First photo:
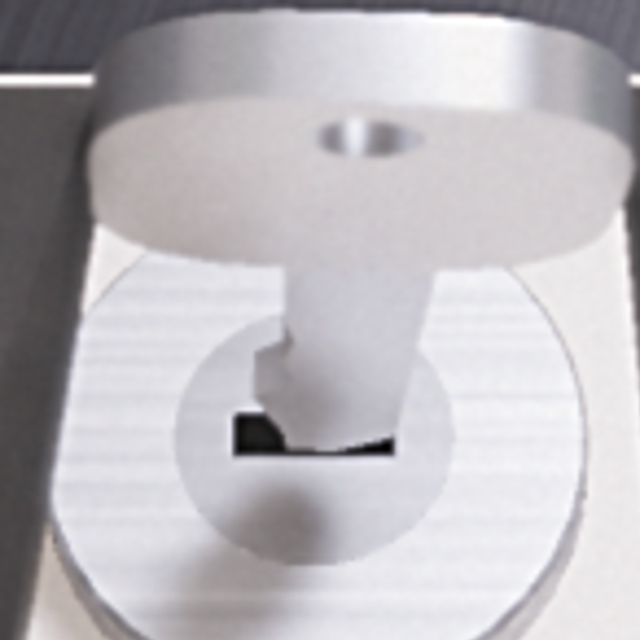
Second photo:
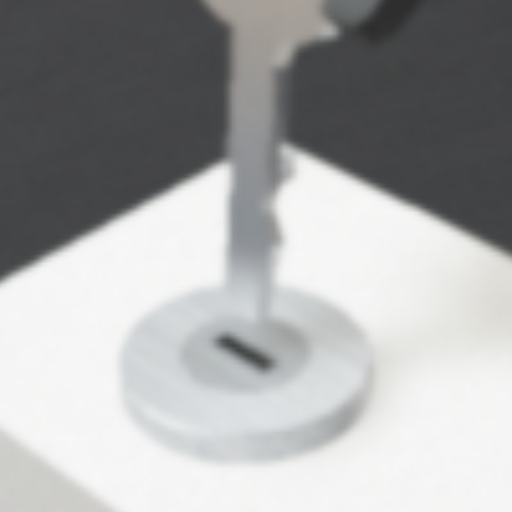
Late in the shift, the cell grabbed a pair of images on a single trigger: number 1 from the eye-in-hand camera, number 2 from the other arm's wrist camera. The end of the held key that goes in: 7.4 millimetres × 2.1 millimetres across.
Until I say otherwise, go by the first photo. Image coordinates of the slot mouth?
(314, 435)

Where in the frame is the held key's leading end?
(312, 428)

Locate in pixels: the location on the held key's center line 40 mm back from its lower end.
(359, 146)

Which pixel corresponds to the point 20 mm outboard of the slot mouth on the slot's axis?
(300, 239)

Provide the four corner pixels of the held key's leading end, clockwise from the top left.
(288, 405), (336, 406), (335, 450), (287, 449)

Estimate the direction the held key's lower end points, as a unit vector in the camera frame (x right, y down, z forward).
[-0.07, 0.34, 0.94]

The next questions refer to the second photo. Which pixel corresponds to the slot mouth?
(245, 353)

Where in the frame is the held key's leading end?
(254, 316)

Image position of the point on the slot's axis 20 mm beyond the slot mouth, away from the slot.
(240, 186)

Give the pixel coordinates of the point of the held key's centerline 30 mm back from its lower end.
(269, 31)

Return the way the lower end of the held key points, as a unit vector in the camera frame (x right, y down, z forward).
[-0.04, 0.91, 0.41]

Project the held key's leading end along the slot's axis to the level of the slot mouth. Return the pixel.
(254, 346)

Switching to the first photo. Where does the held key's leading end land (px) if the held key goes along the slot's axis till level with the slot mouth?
(314, 462)

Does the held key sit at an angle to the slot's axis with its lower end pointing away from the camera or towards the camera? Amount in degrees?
away, 10°

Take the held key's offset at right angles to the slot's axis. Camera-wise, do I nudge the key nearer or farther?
farther

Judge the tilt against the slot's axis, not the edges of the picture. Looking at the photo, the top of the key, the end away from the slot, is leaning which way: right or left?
right

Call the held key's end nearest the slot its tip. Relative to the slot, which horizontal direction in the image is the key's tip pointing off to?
Left

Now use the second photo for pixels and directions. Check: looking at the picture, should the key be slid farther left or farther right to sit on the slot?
Farther left

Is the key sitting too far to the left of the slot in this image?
No
